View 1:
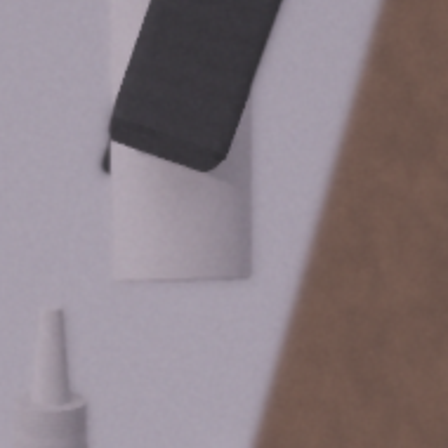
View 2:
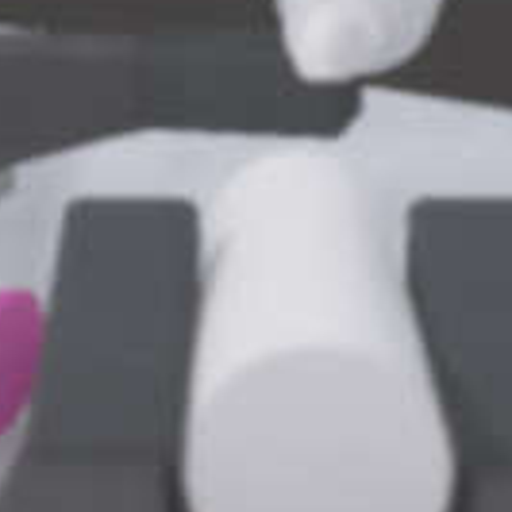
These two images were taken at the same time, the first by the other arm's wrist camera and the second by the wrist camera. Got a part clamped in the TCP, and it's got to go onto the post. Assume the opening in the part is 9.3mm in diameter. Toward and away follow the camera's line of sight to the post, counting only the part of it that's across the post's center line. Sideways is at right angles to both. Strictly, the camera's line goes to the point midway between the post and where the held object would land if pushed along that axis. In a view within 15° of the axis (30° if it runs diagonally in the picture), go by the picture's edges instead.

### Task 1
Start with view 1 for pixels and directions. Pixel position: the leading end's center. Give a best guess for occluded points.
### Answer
(182, 282)
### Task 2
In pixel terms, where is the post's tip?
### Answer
(51, 307)
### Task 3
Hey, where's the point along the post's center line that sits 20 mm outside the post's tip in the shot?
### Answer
(53, 93)
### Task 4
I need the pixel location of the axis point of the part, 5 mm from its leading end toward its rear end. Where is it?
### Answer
(181, 229)
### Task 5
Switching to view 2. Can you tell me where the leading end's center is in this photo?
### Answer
(298, 238)
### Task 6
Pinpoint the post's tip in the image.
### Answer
(313, 62)
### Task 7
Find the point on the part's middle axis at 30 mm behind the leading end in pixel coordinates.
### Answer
(314, 432)
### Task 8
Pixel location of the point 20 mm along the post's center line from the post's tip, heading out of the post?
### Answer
(262, 145)
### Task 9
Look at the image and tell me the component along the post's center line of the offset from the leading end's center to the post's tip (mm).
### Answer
2.7 mm
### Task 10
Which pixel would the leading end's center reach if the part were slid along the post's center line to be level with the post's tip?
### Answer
(304, 225)
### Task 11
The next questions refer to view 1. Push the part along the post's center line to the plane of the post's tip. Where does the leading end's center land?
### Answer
(180, 309)
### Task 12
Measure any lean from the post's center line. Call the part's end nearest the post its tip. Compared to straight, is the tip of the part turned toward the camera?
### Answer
Yes
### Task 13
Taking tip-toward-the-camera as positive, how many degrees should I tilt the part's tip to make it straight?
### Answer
-11 degrees
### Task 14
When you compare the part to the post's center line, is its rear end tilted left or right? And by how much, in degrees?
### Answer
Left, 2°
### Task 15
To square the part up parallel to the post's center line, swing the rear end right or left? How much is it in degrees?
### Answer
Right, 2°
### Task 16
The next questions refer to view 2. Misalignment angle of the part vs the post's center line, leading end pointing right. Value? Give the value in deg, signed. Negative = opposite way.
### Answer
-9
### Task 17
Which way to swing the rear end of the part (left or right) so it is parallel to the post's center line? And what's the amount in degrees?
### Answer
Left, 9°
